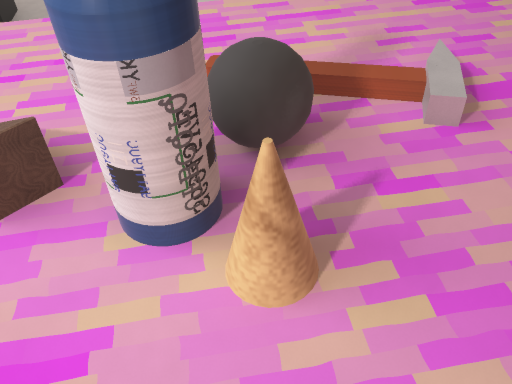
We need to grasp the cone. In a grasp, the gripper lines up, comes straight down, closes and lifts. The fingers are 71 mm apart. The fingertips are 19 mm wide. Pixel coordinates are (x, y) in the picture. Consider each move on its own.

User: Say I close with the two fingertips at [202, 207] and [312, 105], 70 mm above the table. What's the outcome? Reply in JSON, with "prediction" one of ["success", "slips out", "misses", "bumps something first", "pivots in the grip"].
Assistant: {"prediction": "success"}

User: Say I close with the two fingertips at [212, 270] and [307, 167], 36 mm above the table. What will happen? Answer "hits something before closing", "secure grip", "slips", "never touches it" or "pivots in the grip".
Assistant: secure grip

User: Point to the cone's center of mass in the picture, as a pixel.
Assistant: [270, 239]

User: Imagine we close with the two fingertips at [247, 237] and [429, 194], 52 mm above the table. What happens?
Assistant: The fingers miss it, and close on air.

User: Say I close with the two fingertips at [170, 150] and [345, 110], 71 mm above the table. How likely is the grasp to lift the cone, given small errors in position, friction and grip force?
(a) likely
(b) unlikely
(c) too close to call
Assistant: b

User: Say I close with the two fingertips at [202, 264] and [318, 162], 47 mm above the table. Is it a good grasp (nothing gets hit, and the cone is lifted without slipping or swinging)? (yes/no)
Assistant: yes
